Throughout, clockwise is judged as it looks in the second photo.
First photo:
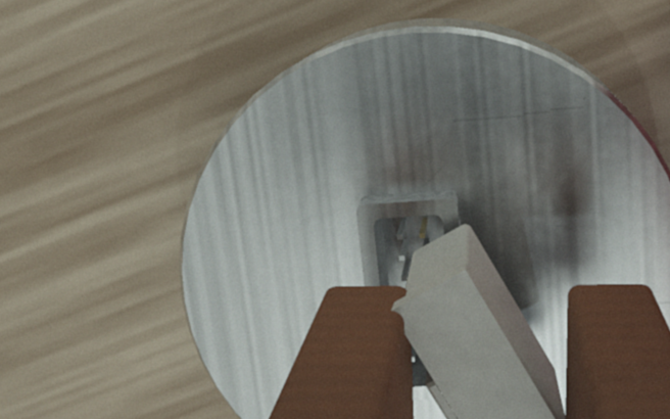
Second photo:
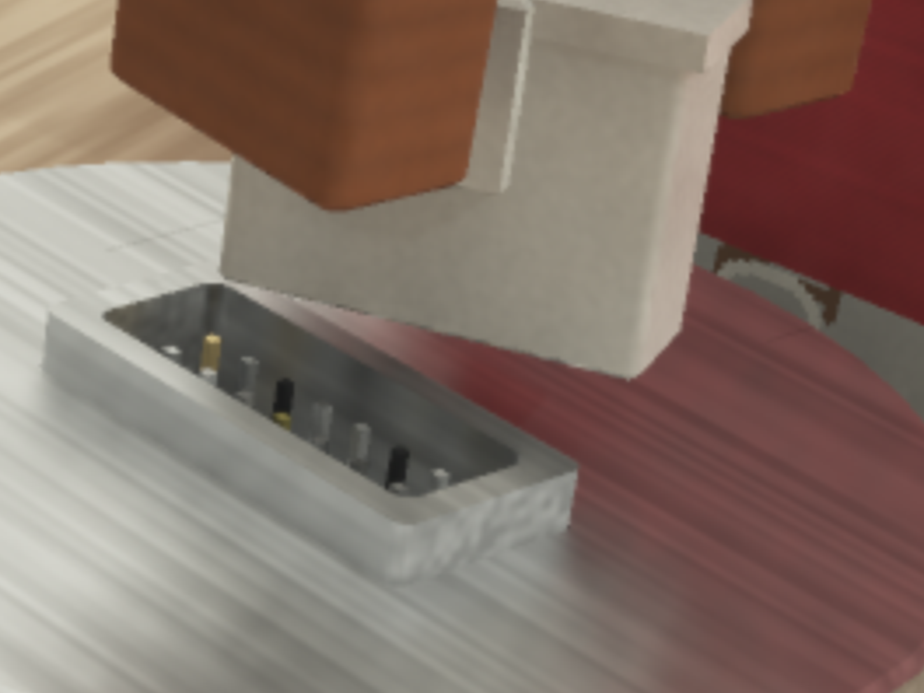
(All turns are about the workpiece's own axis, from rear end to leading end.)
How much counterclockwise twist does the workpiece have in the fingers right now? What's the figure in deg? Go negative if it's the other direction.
29.0
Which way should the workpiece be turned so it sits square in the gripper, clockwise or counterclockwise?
Clockwise
